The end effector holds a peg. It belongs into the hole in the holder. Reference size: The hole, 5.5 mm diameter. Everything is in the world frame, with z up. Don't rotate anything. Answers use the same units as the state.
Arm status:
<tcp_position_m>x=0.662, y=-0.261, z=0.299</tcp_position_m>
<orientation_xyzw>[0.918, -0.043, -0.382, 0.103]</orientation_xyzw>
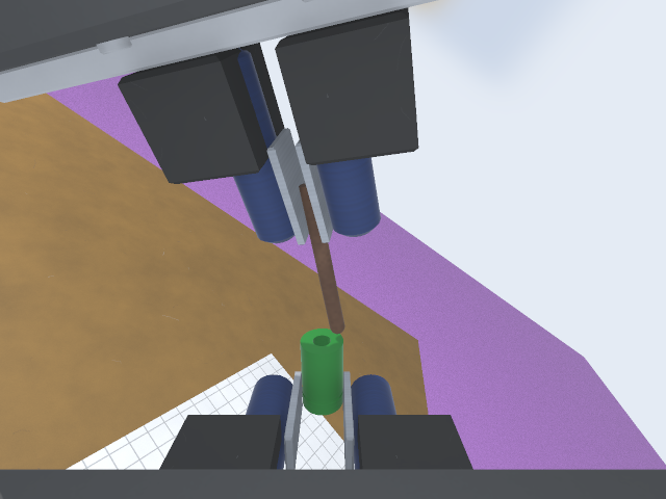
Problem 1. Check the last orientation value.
[0.918, -0.043, -0.382, 0.103]
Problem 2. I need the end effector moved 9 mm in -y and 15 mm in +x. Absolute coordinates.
x=0.677, y=-0.270, z=0.299
